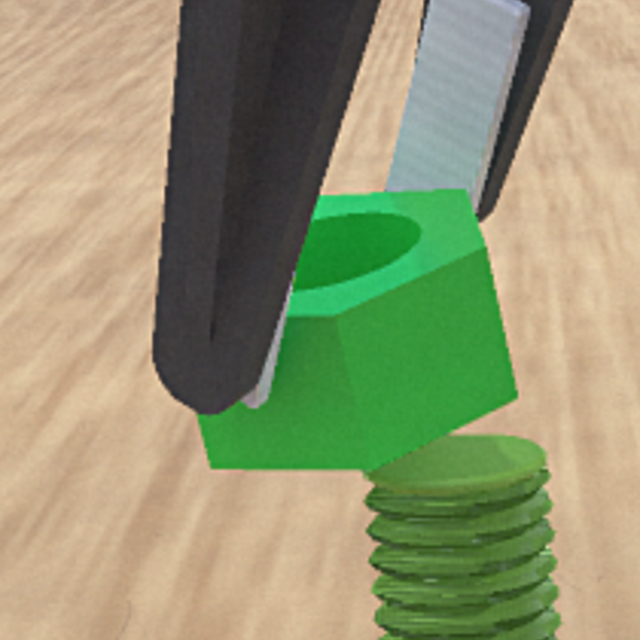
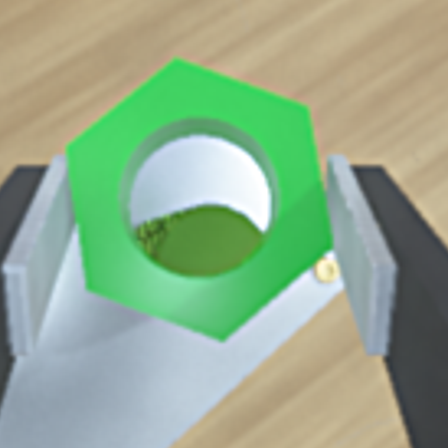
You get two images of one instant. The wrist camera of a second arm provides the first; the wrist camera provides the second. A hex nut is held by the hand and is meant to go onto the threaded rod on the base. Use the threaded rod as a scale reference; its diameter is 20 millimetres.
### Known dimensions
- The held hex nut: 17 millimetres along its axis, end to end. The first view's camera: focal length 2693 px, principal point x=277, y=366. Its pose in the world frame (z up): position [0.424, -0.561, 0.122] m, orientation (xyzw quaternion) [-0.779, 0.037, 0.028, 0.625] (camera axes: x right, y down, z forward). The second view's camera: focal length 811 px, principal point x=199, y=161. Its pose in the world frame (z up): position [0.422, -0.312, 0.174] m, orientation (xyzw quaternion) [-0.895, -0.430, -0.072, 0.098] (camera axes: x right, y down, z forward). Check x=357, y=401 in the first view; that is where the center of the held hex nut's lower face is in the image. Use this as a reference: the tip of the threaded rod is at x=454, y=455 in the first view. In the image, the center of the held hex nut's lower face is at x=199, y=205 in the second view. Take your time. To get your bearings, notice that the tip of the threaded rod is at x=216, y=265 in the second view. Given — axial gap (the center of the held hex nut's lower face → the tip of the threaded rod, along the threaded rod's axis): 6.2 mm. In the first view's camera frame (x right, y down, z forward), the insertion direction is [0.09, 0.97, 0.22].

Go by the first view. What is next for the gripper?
Tilt the hex nut's tail end 7.6 degrees to the right and 9.8 degrees away from the viewer, pivoting on its leading end. Shift the hex nut 9.6 mm to the right and 2.0 mm toward the viewer. Then guide it straight on.
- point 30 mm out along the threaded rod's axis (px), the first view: x=432, y=171
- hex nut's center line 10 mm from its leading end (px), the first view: x=337, y=314
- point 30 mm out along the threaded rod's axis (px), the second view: x=274, y=268
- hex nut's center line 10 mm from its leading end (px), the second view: x=199, y=200
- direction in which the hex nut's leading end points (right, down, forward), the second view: [0.00, 0.12, 0.99]
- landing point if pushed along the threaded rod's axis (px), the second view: x=190, y=208
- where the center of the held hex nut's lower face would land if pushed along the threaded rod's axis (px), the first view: x=362, y=458
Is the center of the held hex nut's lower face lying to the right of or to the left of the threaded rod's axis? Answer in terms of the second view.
left
